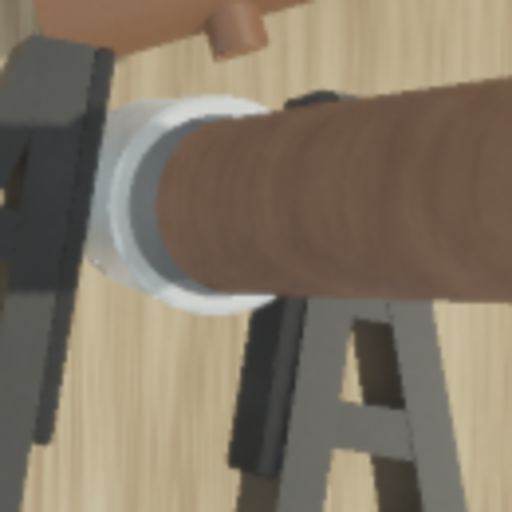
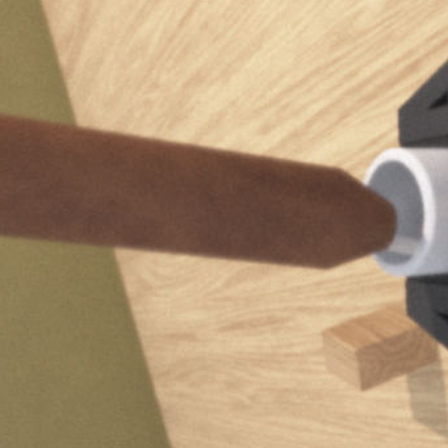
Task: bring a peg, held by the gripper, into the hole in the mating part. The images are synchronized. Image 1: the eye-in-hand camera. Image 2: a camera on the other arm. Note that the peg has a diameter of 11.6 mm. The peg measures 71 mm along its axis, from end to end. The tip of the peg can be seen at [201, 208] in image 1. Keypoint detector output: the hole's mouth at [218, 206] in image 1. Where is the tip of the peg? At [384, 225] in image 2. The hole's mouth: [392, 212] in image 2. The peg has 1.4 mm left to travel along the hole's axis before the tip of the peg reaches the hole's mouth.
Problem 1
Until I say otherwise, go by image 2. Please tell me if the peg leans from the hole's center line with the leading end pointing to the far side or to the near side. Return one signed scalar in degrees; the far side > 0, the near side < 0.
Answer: -5
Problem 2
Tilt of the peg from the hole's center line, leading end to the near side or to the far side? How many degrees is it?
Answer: Near side, 5 degrees
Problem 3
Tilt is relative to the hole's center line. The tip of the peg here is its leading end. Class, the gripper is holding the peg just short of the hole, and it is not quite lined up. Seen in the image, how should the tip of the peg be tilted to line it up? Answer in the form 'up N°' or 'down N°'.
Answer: up 9°
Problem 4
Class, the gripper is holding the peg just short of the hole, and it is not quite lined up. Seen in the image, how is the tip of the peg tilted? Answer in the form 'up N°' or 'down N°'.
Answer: down 9°
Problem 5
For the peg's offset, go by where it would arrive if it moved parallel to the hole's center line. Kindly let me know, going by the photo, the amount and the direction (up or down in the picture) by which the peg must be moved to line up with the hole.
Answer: Up, 1.5 mm
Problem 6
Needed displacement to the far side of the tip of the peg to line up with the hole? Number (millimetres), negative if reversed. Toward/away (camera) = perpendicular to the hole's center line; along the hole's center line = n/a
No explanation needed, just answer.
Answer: 0.3
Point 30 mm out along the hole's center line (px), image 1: [326, 225]
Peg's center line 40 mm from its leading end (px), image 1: [476, 192]
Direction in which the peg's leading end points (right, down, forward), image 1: [-0.40, 0.02, 0.91]
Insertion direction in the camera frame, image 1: [-0.24, -0.03, 0.97]
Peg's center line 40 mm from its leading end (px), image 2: [22, 178]
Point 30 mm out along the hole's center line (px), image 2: [142, 223]
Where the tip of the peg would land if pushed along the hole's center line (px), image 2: [394, 225]
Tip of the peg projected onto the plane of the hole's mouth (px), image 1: [197, 207]
